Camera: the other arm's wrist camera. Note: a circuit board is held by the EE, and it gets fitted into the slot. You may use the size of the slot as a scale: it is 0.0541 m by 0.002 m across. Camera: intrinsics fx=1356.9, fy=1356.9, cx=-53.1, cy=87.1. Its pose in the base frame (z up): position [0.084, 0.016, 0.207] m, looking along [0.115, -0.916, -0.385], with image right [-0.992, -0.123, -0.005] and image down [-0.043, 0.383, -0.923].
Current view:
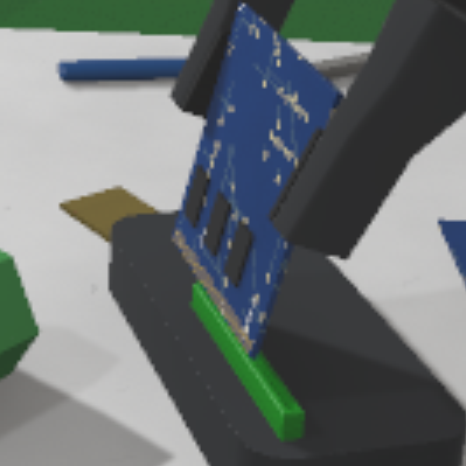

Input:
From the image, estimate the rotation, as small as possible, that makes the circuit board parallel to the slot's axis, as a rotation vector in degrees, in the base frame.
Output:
[-2, 11, 0]
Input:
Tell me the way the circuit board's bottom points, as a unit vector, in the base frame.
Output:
[0.19, 0.03, -0.98]
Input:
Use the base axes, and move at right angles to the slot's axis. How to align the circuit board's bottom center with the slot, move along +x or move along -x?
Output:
-x
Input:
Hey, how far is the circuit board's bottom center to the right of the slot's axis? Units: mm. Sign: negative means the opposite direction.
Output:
-9
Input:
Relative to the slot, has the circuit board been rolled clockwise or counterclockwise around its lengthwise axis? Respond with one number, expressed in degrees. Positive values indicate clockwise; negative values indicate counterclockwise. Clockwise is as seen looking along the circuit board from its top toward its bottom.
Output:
0
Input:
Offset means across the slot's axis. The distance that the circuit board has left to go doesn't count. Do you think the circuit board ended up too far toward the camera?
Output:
No
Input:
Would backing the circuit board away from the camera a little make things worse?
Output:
Yes
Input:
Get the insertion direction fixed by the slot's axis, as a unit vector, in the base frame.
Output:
[0.00, 0.00, -1.00]
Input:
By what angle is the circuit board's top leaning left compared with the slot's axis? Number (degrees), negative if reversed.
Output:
-11
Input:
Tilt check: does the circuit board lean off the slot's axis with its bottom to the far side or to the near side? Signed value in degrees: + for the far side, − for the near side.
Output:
-3
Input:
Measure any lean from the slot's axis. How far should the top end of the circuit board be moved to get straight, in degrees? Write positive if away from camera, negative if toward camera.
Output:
-3°
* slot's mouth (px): [244, 342]
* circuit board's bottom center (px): [210, 294]
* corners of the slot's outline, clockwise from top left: [201, 285], [208, 284], [295, 407], [286, 408]
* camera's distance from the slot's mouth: 33.7 cm
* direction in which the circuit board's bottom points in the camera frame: [-0.19, 0.91, 0.37]
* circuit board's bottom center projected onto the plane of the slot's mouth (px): [208, 319]
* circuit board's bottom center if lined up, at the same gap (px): [247, 316]
